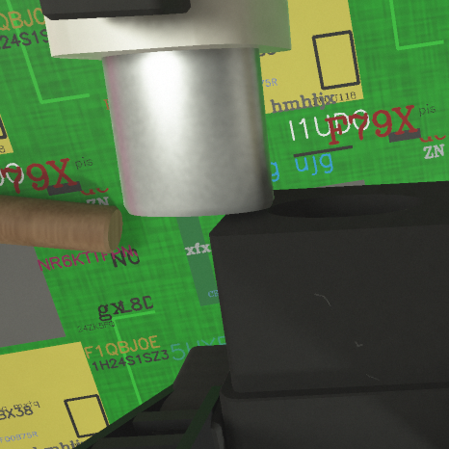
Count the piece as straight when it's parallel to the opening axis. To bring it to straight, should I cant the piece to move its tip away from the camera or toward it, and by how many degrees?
Tip away from the camera, 5°
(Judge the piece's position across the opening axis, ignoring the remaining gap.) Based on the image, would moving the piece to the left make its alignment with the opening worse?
Yes
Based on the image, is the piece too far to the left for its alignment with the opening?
Yes
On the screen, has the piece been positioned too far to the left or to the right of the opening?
It has been positioned too far to the left.
